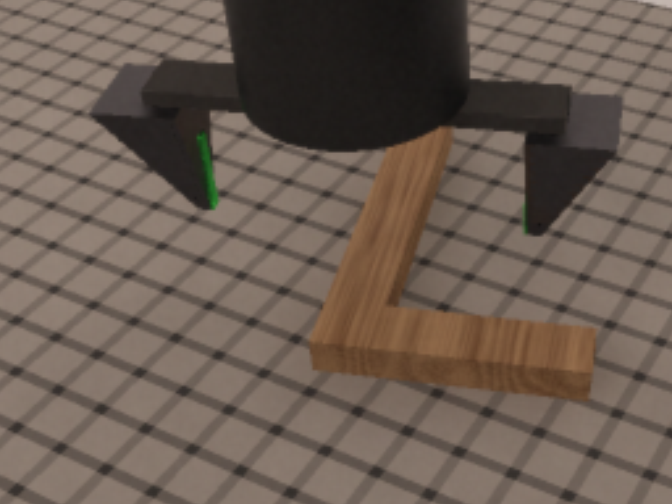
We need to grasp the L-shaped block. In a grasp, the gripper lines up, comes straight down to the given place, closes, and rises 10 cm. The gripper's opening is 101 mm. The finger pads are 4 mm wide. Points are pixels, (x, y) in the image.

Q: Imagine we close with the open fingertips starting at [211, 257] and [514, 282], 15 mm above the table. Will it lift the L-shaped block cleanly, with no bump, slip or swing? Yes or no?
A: No
